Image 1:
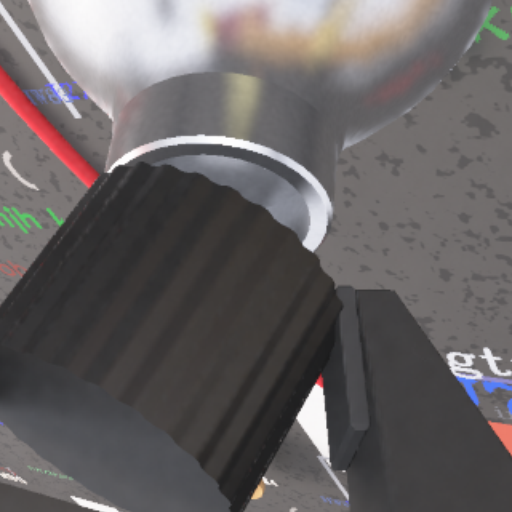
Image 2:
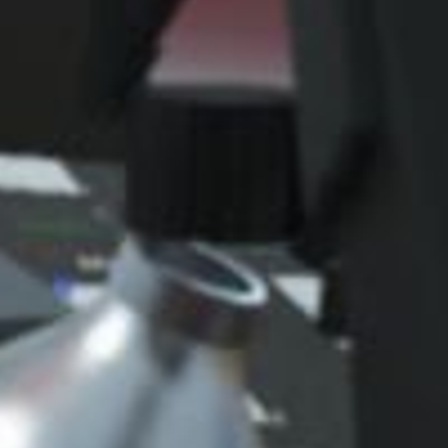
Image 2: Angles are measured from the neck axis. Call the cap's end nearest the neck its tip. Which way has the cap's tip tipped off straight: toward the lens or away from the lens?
Toward the lens, by 3°.

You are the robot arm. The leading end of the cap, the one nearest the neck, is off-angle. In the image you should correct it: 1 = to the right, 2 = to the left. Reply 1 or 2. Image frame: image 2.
2

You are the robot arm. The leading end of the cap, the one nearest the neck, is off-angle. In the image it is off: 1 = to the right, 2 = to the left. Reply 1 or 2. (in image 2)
1
